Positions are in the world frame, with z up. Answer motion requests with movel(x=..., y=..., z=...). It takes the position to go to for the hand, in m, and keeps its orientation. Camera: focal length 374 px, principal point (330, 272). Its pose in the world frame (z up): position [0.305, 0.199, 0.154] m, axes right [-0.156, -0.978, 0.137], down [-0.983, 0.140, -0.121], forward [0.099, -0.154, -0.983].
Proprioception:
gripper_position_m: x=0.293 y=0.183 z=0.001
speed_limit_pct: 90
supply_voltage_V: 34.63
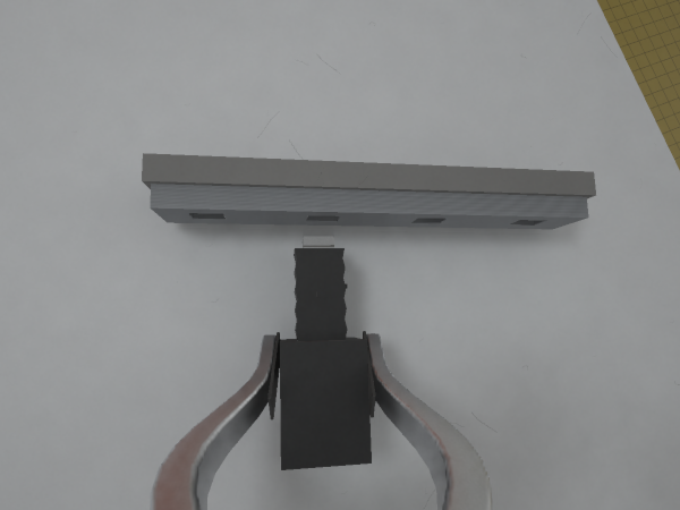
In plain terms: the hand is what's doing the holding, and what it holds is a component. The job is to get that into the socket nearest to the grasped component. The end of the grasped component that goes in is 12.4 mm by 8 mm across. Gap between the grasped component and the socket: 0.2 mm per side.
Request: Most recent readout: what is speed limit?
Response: 90%
